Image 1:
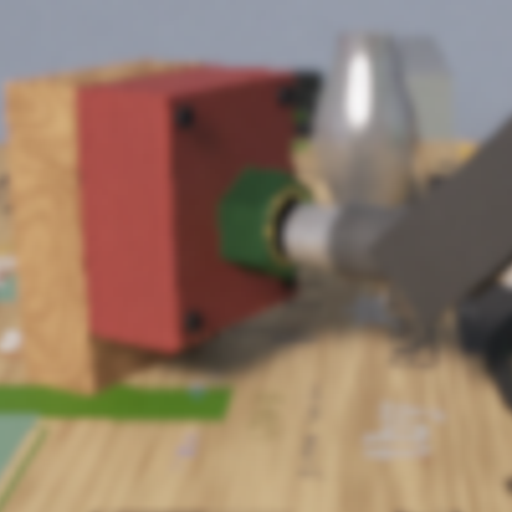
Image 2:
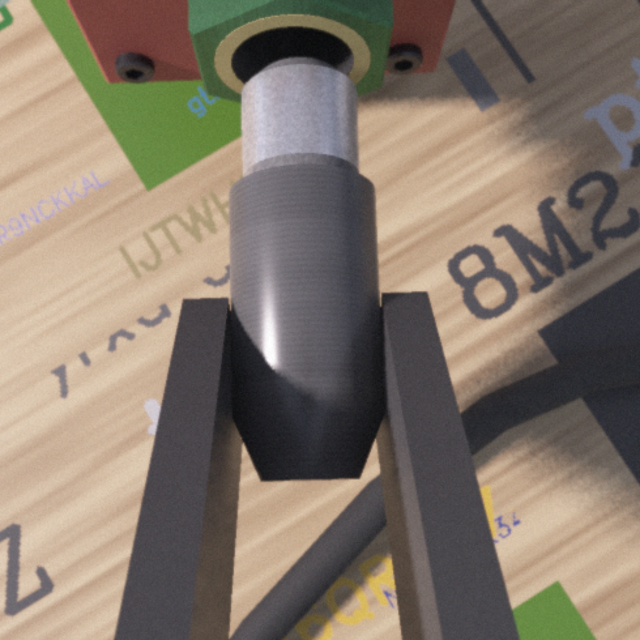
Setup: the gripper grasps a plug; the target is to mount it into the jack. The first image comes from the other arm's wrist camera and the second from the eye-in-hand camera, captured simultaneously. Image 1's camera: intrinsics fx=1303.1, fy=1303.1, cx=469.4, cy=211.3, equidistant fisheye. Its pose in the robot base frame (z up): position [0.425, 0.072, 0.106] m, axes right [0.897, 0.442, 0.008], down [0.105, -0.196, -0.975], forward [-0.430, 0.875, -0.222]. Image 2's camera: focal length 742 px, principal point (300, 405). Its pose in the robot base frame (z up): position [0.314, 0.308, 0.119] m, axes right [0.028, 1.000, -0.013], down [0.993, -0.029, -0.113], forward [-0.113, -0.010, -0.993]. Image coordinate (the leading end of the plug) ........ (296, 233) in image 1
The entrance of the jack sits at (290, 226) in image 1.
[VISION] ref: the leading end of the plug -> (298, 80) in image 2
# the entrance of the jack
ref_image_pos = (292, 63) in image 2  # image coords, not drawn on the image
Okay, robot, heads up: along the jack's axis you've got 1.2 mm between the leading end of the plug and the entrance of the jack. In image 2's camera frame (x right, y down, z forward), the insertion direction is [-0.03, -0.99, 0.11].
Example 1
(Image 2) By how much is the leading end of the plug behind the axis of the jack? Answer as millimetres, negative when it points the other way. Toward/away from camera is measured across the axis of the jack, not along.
1.6
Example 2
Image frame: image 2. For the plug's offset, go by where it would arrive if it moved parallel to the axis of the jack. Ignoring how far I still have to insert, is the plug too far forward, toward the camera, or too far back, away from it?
It's too far back.
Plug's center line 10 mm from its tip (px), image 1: (333, 238)
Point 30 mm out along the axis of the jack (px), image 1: (407, 242)
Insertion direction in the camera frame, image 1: [-0.90, -0.10, 0.43]
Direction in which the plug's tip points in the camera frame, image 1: [-0.90, -0.10, 0.43]
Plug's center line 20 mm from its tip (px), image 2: (303, 246)
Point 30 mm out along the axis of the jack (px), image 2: (299, 320)
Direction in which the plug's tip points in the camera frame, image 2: [-0.03, -0.99, 0.11]
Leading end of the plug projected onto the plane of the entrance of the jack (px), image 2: (298, 71)
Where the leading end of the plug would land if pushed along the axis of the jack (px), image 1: (291, 232)
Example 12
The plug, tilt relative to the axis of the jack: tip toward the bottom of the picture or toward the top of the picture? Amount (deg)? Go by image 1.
0.0 degrees
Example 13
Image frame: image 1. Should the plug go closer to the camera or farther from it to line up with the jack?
Closer
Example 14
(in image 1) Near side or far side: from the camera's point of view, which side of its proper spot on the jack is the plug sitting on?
Far side
